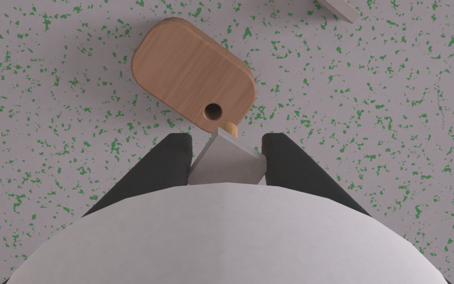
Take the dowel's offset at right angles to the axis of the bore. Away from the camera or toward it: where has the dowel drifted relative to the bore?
Toward it
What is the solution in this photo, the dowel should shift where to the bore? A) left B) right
A
